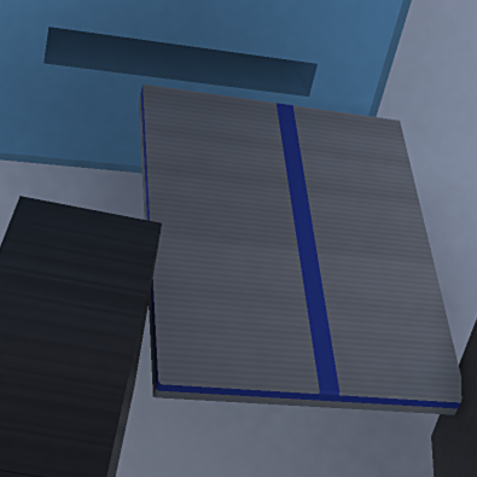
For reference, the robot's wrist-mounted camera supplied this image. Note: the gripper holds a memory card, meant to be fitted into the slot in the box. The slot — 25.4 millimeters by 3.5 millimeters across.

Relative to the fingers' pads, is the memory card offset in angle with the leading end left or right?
Left
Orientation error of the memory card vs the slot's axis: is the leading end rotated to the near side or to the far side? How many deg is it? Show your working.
Leading end at (272, 109)
30 mm back along its center line: (312, 378)
If it were straight, that would be at (372, 299)
The difference has a component of 56.2 px to the far side
At about 10.11 px/mm, that's 56.2 / 10.11 = 5.6 mm
Its rear end leans asin(5.6 / 30) = 11° that way, so its leading end points to the near side
Answer: Near side, 11°
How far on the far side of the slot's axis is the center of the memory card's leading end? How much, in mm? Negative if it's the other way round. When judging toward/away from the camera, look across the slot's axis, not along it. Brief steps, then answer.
Leading end at (272, 109), slot at (185, 63)
Gap along the axis ≈ 7.1 mm
Pushed straight in, it lands at (254, 76)
Its miss has a component of 41.0 px to the far side
Scale that way ≈ 9.64 px/mm
Offset = 41.0 / 9.64 = 4.3 mm
Answer: 4.3
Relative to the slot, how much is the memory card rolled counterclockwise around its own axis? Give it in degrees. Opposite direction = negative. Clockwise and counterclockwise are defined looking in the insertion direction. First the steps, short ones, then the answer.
Across its leading end, its midline runs from (140, 91) to (395, 127)
Matched to the slot, that would run from (141, 88) to (394, 129)
So it's rolled about 1° counterclockwise
Answer: 1
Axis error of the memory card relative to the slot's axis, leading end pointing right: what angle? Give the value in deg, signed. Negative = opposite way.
13
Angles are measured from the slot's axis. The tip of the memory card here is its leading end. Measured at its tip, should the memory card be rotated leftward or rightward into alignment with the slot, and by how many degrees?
Leftward, 13°
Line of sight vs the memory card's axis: 43°
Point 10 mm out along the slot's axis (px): (207, 113)
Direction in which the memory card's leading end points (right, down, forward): [-0.15, -0.78, 0.61]
